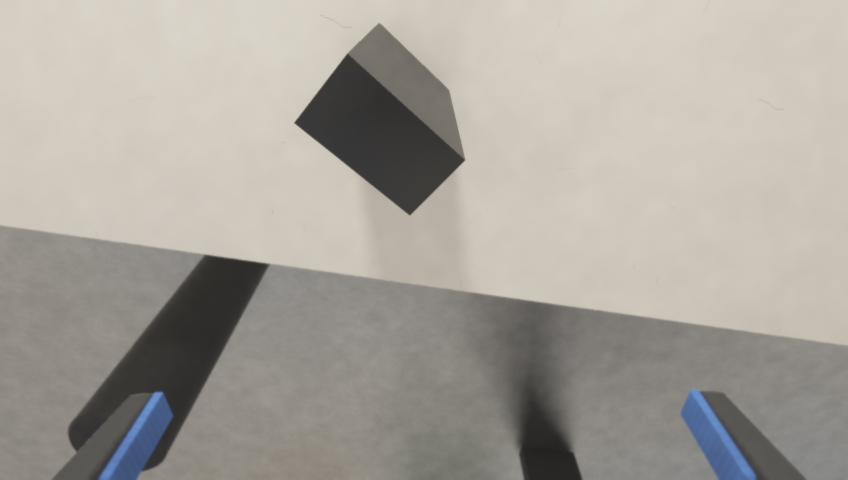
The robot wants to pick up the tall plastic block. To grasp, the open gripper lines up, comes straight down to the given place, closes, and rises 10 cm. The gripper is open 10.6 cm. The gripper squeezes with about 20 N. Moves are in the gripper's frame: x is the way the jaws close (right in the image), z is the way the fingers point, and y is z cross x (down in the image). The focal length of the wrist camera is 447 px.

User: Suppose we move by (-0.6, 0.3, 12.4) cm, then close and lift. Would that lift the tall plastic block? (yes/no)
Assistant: no

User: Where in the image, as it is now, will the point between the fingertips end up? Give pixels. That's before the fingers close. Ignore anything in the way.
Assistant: (410, 180)

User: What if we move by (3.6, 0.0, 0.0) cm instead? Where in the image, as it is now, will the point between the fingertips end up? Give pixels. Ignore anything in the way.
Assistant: (601, 401)

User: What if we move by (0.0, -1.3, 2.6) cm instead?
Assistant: (424, 277)
